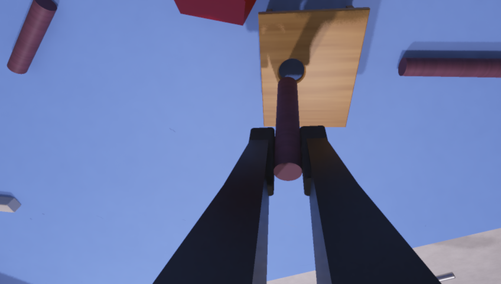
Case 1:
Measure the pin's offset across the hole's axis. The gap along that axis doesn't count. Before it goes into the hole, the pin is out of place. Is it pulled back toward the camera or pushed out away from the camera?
Pushed out
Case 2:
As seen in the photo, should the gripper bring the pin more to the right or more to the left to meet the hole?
It should bring it more to the right.
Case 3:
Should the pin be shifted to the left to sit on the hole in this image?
No
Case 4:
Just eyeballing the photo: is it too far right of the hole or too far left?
It's too far left.
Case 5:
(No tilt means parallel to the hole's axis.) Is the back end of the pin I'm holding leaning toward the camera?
No.
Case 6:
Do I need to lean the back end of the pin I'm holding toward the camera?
Yes.
